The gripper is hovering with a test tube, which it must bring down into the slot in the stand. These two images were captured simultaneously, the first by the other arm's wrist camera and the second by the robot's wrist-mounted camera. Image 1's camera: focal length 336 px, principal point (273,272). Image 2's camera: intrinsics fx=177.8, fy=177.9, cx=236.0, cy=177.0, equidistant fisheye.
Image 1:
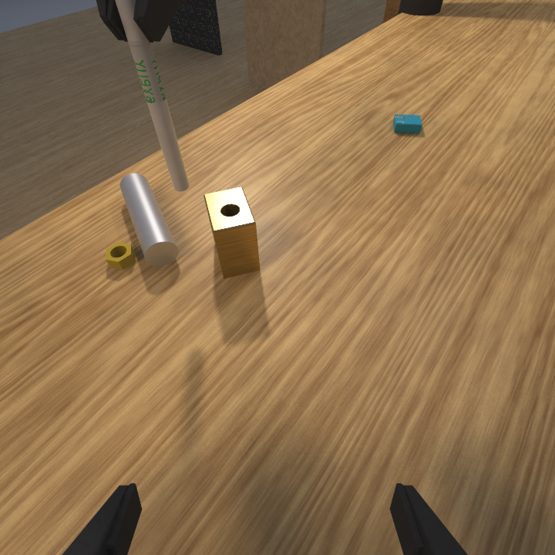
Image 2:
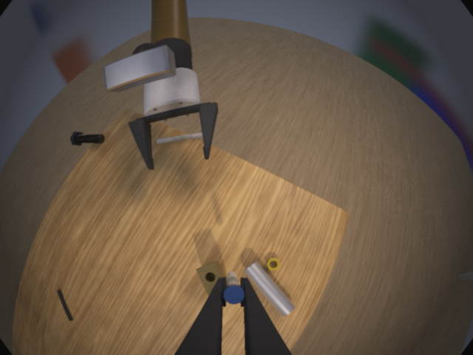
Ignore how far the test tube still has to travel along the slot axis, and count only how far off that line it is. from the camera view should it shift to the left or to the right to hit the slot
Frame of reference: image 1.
to the right

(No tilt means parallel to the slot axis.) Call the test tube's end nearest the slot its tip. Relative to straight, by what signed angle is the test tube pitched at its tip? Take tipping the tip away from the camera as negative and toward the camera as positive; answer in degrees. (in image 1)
+3°

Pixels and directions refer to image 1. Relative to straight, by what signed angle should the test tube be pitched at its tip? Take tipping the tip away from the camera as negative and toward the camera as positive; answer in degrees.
-3°

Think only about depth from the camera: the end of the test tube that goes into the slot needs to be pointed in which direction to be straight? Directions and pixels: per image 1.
Away from the camera
